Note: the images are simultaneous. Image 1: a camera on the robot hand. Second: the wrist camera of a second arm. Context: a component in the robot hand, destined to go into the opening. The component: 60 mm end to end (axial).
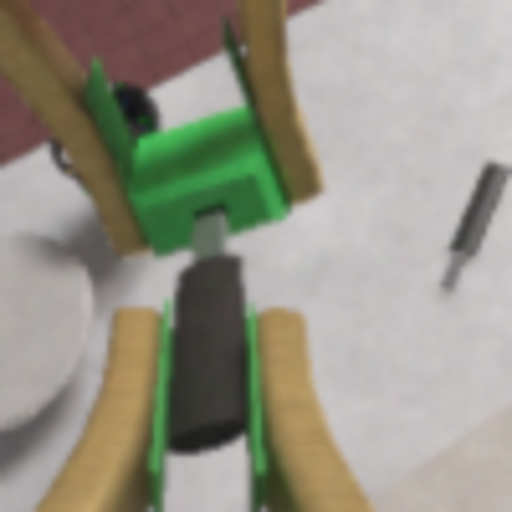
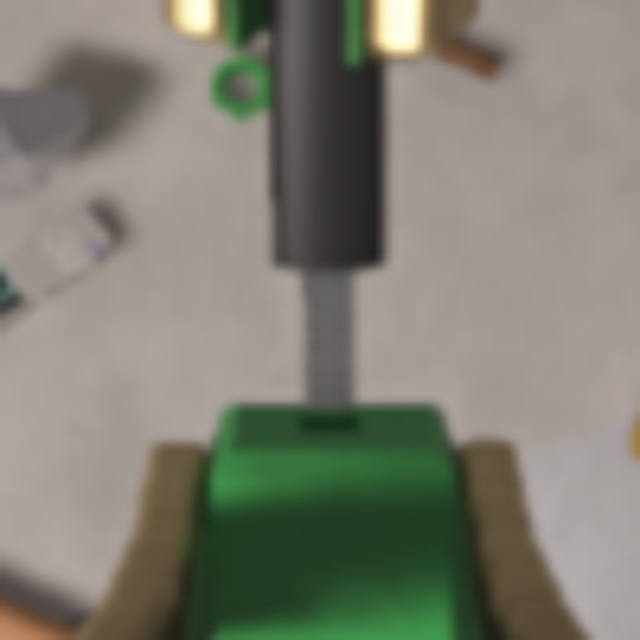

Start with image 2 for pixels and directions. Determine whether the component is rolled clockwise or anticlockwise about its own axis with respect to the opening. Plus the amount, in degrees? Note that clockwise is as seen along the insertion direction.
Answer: Can't tell exactly from this view: somewhere between 24° clockwise and 20° anticlockwise. I'd look again from closer, or from another side.

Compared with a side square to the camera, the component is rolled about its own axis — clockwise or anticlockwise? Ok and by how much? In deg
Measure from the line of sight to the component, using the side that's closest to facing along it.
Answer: Hard to tell from this view: somewhere between 27° clockwise and 30° anticlockwise. I'd look again from closer, or from another side.

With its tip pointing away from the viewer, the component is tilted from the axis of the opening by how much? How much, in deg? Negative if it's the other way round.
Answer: 0

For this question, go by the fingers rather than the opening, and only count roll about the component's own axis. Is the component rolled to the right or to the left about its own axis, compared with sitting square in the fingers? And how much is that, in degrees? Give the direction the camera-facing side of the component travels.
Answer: Unclear from this view: somewhere between 2° left and 42° right. A closer look or another angle would help.
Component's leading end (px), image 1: (210,221)
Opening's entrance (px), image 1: (210,214)
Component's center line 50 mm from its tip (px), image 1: (208,390)
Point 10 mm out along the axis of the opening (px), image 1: (210,241)
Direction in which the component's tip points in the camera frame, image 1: [0.01, -0.38, 0.92]
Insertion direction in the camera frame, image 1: [0.01, -0.38, 0.92]
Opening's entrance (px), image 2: (328,423)
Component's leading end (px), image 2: (329,403)
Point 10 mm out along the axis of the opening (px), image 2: (328,341)
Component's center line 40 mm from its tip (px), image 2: (328,48)
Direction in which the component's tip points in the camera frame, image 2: [0.00, 0.93, 0.36]
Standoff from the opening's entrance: 2.5 mm
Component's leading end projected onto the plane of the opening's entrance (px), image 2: (329,423)
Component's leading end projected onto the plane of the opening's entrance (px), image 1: (210,215)
